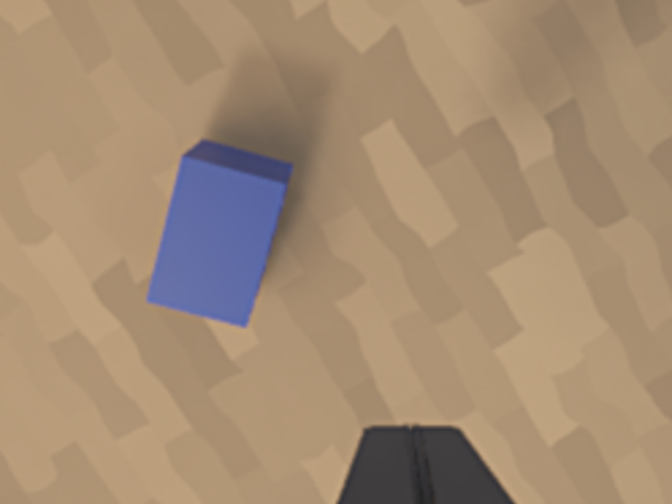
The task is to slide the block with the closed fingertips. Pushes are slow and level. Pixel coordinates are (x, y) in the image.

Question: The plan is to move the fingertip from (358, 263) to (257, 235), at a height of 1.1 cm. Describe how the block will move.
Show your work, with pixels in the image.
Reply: In the image, it goes mostly left.
The center of mass is at (223, 229).
The push's line passes through the center of mass.
Pushing left, through the center of mass, slides it with almost no turn.
Answer: It slides along with almost no turn.
